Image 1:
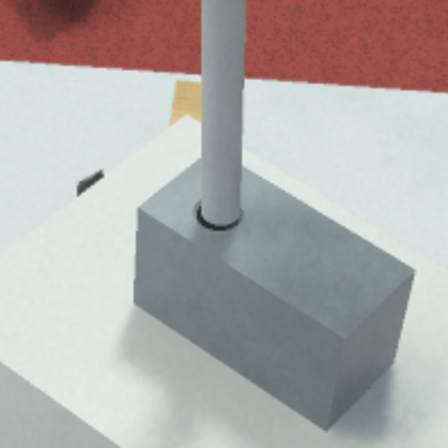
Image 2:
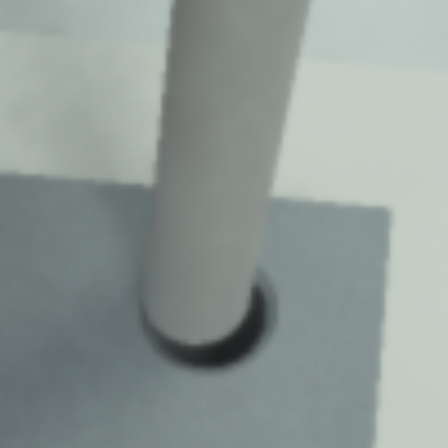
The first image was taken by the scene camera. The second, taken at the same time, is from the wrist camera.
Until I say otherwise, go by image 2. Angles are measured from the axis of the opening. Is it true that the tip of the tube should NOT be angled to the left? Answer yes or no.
yes
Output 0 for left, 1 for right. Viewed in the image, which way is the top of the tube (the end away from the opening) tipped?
1
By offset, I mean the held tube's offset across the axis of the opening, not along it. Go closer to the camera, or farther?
Closer.
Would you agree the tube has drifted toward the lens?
No
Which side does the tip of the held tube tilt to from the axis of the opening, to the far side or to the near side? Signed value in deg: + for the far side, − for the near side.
1
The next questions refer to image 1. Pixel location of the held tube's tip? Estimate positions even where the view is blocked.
[221, 211]
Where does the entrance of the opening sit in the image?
[218, 213]
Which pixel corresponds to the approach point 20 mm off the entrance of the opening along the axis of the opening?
[222, 163]
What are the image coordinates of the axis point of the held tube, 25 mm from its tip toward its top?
[221, 145]
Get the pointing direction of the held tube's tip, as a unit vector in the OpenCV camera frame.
[-0.02, 0.71, 0.70]
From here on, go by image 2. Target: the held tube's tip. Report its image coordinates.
[196, 293]
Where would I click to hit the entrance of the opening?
[209, 309]
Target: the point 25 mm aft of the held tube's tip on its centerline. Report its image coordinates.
[212, 185]
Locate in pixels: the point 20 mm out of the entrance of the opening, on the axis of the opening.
[208, 225]
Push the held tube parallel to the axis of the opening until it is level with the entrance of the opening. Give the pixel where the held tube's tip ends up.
[196, 302]
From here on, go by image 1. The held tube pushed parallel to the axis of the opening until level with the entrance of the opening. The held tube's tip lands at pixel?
[220, 216]
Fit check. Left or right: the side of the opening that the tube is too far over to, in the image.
Right
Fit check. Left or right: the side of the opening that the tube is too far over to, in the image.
Right
